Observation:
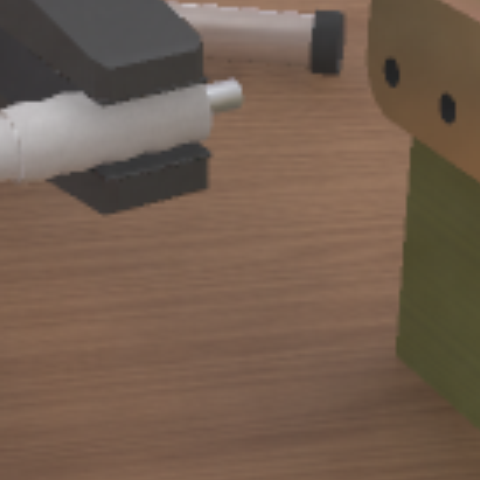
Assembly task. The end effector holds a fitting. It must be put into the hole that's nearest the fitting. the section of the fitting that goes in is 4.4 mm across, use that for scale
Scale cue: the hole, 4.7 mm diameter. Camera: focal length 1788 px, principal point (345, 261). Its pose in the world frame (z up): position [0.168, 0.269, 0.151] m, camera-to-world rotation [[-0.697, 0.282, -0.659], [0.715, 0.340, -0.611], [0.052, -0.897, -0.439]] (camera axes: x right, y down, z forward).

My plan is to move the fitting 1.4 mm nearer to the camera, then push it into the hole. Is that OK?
No. That move goes the wrong way. Swing the fitting's back end 5° toward the top of the picture, pivoting on its leading end. Move the fitting 1.4 mm further from the camera. Then guide it straight in.

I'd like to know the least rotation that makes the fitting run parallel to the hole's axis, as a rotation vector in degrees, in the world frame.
[-1, -4, -3]

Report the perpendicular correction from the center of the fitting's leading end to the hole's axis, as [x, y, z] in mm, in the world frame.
[-0.4, -1.2, -0.6]

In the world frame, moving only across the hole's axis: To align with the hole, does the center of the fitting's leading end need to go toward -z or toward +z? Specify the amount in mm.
-z, 0.6 mm
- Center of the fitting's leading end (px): (236, 93)
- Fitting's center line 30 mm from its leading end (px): (44, 138)
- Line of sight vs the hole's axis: 61°
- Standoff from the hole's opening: 27.0 mm
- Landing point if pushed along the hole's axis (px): (396, 70)
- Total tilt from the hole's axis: 5°
